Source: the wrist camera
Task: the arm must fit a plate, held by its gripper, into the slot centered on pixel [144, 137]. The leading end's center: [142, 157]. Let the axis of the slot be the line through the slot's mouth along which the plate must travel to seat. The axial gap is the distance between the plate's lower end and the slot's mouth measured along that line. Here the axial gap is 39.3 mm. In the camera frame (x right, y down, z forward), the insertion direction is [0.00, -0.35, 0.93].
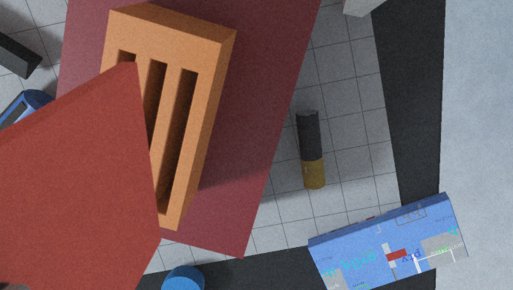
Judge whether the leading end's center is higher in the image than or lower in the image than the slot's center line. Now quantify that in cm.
Higher, 0.66 cm
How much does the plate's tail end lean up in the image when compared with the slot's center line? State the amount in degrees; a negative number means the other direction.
-2
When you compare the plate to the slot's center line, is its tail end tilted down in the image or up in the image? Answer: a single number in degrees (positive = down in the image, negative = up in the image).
2
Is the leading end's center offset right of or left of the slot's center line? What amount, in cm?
Right, 1.30 cm
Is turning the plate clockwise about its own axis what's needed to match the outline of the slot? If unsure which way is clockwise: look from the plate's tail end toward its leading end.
Yes
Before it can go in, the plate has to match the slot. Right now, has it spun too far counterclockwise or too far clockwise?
counterclockwise
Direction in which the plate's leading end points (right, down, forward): [0.01, -0.38, 0.92]
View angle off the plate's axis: 30°
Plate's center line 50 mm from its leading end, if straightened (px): [75, 234]
